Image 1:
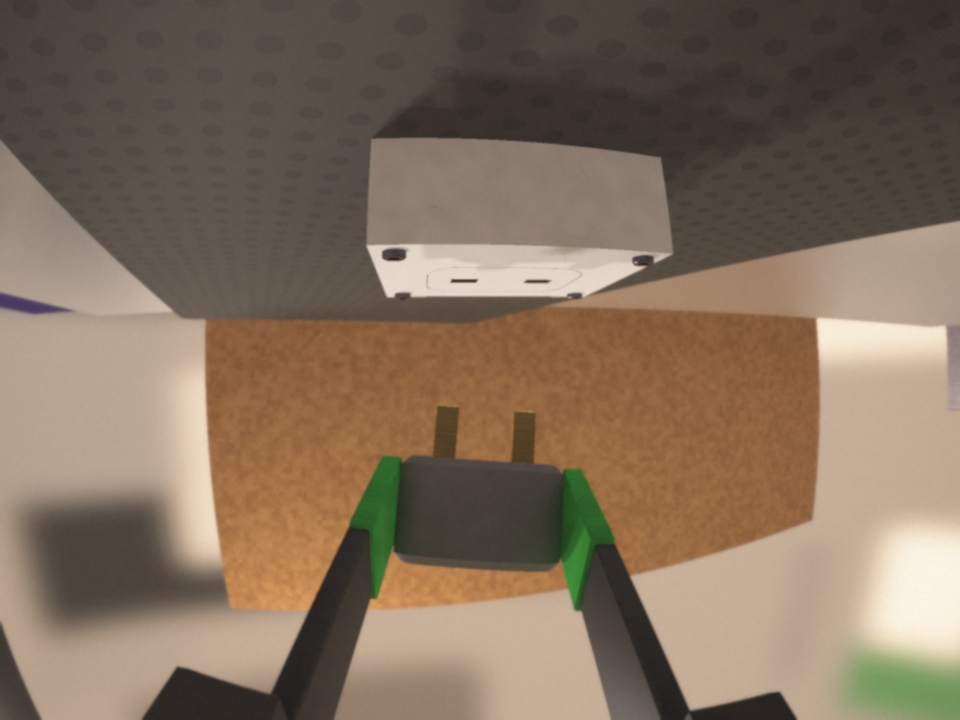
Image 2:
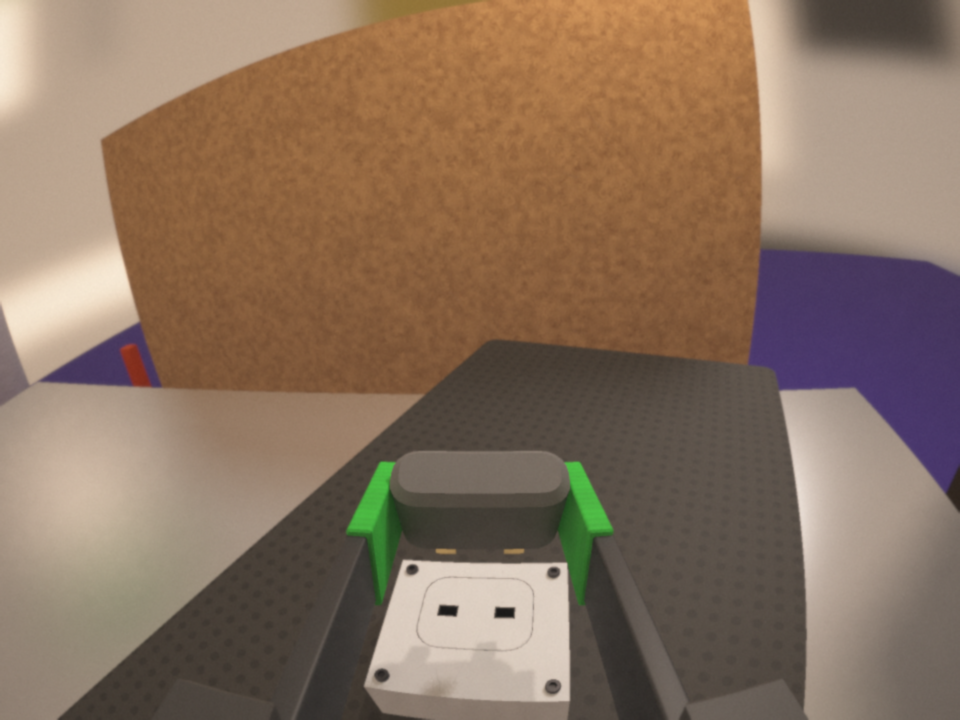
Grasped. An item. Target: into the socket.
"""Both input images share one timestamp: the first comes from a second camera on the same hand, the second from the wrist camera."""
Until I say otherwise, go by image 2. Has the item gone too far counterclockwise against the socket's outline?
Yes
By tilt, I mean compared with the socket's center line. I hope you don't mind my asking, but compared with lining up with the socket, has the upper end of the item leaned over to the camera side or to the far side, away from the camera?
Camera side
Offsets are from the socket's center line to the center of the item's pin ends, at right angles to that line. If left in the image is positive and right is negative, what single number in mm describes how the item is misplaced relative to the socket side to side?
-5 mm
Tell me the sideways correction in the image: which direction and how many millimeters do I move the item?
Left, 5 mm
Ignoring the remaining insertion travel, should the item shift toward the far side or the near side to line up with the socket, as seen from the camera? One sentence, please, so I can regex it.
It should shift toward the far side.
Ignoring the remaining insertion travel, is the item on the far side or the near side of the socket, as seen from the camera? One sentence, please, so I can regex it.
It is on the near side.
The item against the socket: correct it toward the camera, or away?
away
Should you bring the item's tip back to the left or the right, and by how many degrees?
The right, 3°
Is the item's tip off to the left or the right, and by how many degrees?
The left, 3°
